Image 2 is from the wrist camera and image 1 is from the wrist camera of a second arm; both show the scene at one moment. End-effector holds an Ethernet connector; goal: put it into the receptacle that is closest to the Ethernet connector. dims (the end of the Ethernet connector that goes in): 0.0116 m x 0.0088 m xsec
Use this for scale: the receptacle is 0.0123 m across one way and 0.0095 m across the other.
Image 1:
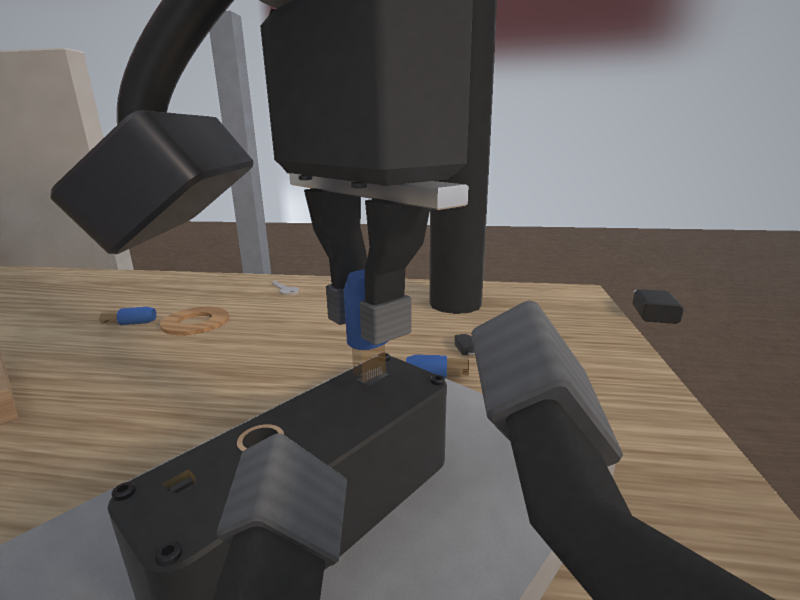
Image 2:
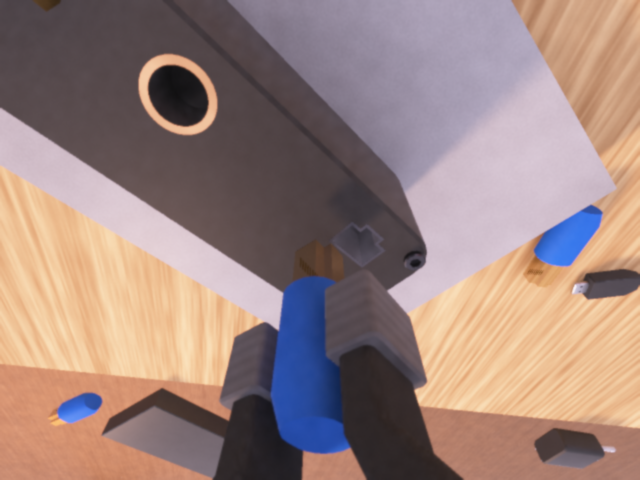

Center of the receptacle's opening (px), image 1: (373, 376)
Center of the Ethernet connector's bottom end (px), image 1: (369, 374)
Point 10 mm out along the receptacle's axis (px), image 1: (372, 356)
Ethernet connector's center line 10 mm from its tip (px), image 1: (368, 352)
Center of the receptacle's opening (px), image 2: (357, 245)
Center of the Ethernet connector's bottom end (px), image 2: (319, 259)
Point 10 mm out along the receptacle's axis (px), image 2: (360, 269)
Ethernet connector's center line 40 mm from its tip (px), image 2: (319, 415)
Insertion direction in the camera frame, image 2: [0.00, -0.60, 0.80]
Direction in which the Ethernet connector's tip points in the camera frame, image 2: [0.00, -0.60, 0.80]
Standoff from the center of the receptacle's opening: 7.2 mm
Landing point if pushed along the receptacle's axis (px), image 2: (319, 242)
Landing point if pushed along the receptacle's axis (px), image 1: (370, 389)
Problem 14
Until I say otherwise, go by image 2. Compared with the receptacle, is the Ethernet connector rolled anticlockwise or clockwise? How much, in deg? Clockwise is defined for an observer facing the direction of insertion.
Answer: Clockwise, 9°
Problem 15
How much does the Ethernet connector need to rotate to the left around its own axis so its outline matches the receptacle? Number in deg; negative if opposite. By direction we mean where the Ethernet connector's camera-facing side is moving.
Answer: 9
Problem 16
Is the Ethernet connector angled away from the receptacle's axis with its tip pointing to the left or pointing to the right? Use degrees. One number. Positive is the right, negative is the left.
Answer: 0
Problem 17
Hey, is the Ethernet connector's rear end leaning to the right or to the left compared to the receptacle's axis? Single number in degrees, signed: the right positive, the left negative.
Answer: 0
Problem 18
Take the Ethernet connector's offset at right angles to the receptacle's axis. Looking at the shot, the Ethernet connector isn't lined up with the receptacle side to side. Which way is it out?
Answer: Left
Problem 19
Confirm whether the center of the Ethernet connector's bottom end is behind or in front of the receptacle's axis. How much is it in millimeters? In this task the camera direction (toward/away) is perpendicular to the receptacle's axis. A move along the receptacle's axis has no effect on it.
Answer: In front, 2.0 mm
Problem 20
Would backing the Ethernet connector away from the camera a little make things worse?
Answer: No
